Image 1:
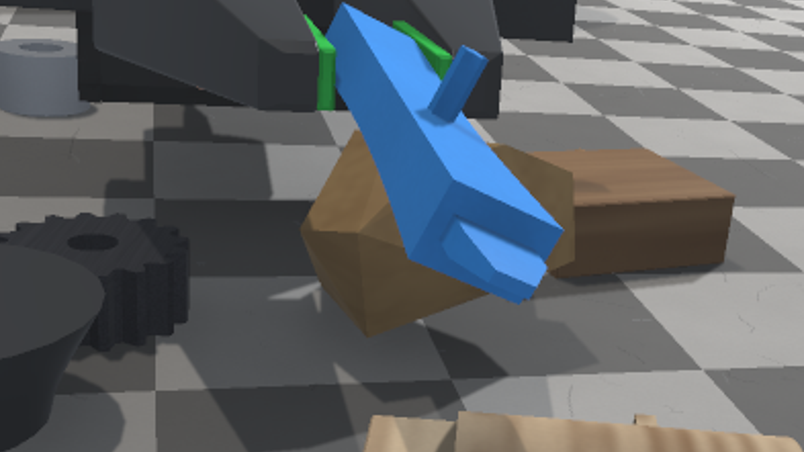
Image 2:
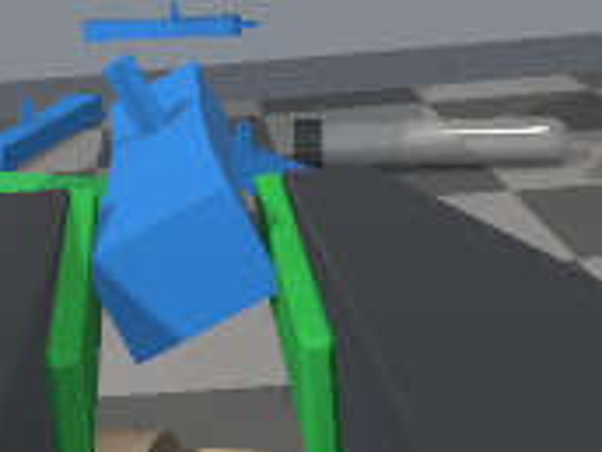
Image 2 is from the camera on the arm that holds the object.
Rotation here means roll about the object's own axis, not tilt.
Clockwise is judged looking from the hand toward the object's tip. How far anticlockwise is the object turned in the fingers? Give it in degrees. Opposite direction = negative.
24
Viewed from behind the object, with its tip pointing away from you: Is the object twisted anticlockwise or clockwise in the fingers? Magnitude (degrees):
24° anticlockwise
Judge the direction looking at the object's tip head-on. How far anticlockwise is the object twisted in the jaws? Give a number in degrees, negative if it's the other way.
-24
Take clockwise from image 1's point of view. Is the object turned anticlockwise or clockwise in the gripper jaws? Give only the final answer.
clockwise
